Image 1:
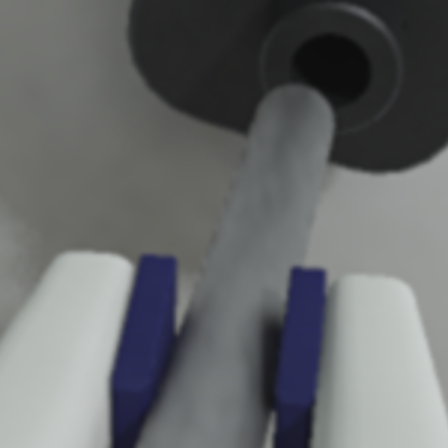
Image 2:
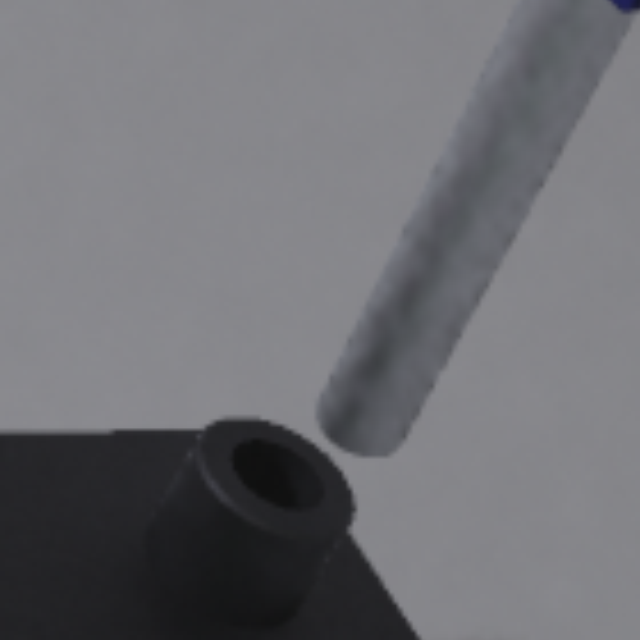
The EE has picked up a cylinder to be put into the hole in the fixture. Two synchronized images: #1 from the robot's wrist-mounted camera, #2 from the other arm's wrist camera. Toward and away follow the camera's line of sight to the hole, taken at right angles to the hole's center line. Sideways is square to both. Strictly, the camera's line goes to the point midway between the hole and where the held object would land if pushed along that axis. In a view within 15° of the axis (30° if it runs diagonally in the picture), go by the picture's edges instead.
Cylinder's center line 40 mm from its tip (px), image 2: [570, 19]
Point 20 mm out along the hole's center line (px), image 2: [394, 278]
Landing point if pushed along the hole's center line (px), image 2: [314, 495]
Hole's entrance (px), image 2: [278, 474]
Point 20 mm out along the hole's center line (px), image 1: [319, 178]
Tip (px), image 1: [294, 123]
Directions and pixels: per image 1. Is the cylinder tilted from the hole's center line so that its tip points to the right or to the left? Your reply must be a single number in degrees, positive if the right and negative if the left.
+2
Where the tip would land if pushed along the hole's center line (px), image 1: [299, 83]
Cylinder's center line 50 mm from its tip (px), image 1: [228, 356]
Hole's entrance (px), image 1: [330, 71]
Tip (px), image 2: [360, 421]
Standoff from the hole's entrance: 0.0079 m
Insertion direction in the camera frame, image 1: [0.03, -0.63, 0.77]
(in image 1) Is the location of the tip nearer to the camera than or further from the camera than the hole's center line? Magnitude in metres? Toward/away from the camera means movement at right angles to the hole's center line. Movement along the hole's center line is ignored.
Further, 0.0017 m
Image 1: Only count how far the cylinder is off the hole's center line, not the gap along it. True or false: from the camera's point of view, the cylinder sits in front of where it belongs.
False
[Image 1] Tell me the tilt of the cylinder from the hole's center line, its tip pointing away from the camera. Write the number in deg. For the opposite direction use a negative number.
+11
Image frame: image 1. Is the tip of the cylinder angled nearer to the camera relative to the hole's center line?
No
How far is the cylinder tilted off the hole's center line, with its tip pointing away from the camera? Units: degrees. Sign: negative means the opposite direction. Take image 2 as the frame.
+10
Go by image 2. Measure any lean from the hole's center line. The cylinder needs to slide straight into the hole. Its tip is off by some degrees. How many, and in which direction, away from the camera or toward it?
10 degrees, away from the camera.
